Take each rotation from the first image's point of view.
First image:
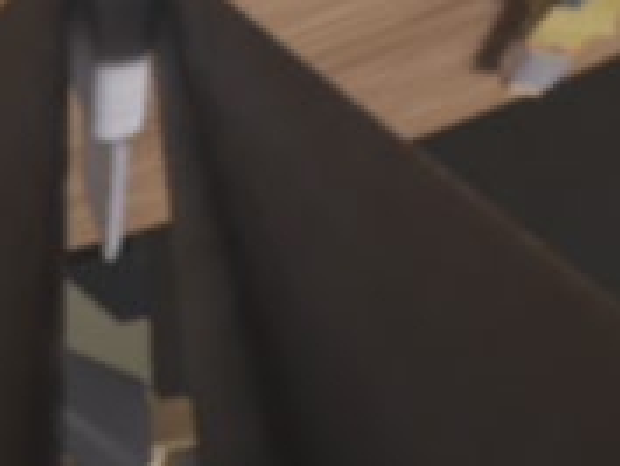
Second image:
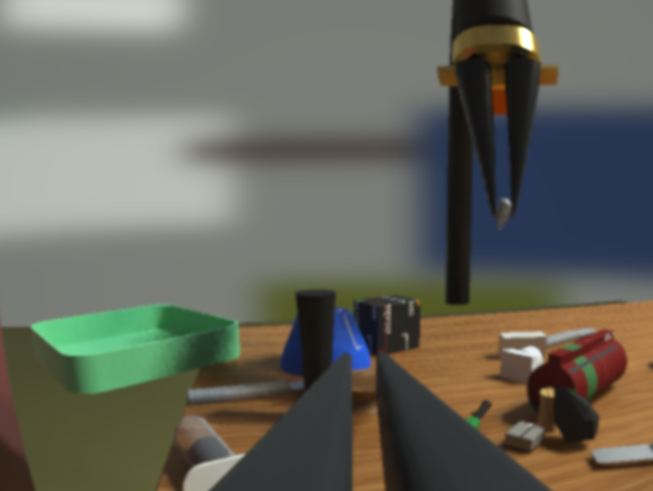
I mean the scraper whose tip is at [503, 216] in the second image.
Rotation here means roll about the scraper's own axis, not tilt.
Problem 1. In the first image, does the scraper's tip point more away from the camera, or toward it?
Away
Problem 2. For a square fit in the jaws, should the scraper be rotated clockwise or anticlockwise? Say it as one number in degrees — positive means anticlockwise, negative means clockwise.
-16
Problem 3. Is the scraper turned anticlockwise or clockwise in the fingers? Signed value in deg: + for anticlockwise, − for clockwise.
16
